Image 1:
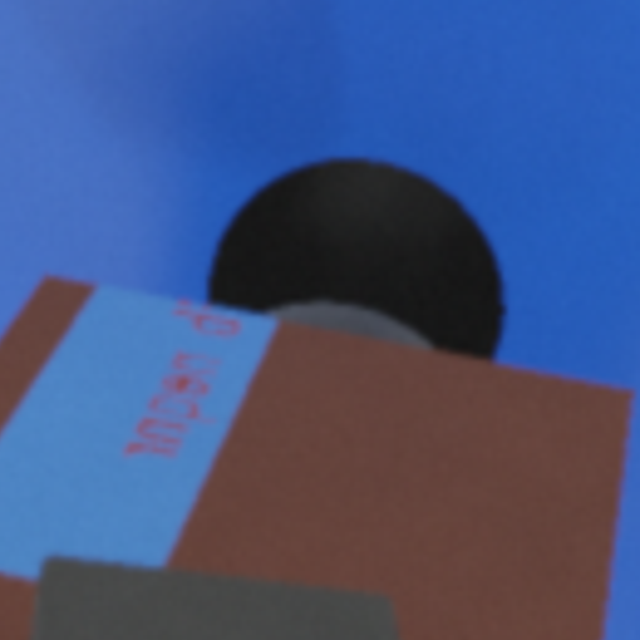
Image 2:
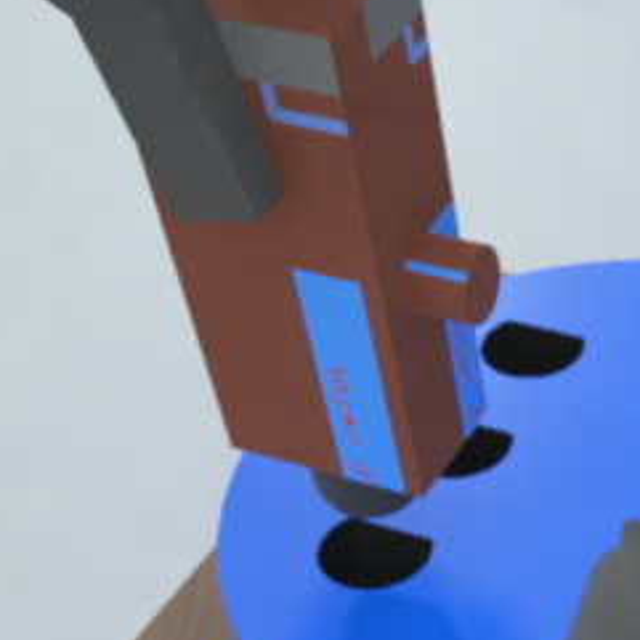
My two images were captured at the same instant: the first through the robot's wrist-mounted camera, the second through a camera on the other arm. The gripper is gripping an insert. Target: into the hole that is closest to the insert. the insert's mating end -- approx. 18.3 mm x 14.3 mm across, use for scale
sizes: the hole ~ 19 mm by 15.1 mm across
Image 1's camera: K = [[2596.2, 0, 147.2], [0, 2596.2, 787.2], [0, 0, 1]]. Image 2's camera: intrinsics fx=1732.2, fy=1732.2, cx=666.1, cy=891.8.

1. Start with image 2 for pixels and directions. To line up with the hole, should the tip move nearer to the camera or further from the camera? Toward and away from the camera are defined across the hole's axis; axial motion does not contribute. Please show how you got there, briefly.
Image 2: tip at (374, 486), hole at (375, 549)
Image 1: tip at (334, 429), hole at (354, 305)
Let g be the gap along the axis, d the offset away from image 2's camera, and s the offset to the right in image 2
s ≈ 2.0 mm
In image 2 it looks 9.6 mm out along the axis: 0.76 g + 0.65 d = 9.6
In image 1 it looks 1.6 mm across the axis (right is positive): 0.74 d - 0.67 s = 1.6
Solving: g = 9.2 mm, d = 4.0 mm
Final answer: nearer
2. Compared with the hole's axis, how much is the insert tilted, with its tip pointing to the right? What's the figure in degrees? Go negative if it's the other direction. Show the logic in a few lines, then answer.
Tip at (374, 486)
50 mm back along its center line: (306, 200)
If it were straight, that would be at (310, 196)
The difference has a component of 4.6 px to the left
At about 7.44 px/mm, that's 4.6 / 7.44 = 0.6 mm
Its tail end leans asin(0.6 / 50) = 1° that way, so its tip points to the right
Final answer: 1
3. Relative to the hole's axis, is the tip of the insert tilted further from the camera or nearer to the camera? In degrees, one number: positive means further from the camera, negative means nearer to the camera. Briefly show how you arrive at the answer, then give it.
If it were straight, the insert would be seen about 51° from end-on
It's seen about 50° from end-on
Its tail end leans 51 - 50 = 1° nearer to the camera, so its tip points further from the camera
Final answer: 1
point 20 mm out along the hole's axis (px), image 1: (305, 432)
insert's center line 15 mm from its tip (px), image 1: (296, 531)
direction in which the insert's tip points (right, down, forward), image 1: [0.20, -0.50, 0.84]
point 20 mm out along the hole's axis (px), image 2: (352, 449)
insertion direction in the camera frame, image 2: [0.04, 0.60, 0.80]
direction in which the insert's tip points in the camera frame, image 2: [0.05, 0.58, 0.81]
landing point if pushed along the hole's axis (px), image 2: (383, 531)
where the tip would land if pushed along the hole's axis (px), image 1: (355, 371)
